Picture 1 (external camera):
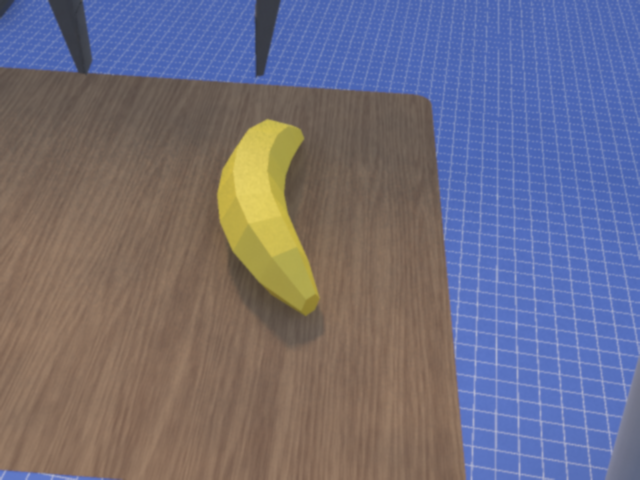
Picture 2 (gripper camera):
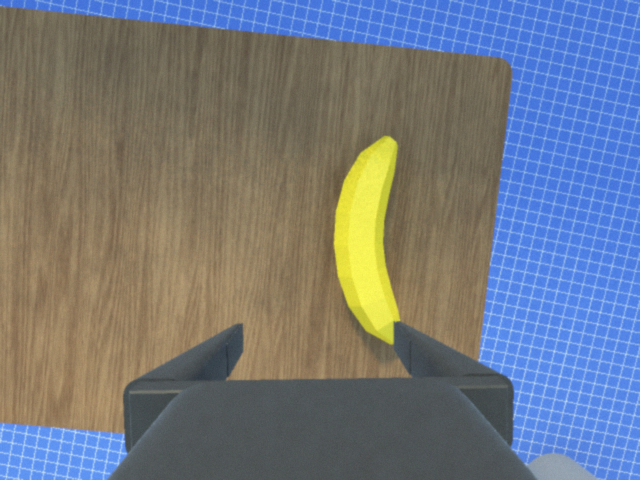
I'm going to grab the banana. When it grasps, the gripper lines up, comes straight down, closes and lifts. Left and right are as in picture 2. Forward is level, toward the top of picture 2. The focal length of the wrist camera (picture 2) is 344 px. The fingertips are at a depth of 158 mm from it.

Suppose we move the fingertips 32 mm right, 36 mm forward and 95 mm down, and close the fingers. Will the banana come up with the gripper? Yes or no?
Yes
